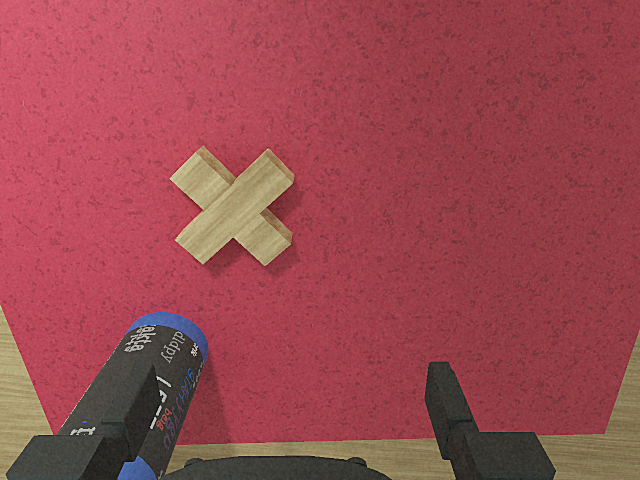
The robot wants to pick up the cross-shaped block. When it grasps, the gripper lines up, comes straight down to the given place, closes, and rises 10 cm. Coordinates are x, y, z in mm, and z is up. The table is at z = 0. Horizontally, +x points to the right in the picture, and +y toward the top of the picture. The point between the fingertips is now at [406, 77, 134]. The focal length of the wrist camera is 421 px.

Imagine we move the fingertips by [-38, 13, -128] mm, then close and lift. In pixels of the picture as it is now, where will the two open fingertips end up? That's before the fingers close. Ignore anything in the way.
[166, 213] and [316, 212]

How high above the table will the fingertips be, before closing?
5 mm

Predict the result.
It's held firmly, and lifts cleanly.

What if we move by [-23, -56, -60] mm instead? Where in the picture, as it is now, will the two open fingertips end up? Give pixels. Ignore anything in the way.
[172, 382] and [344, 381]

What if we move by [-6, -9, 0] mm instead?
[146, 402] and [407, 400]
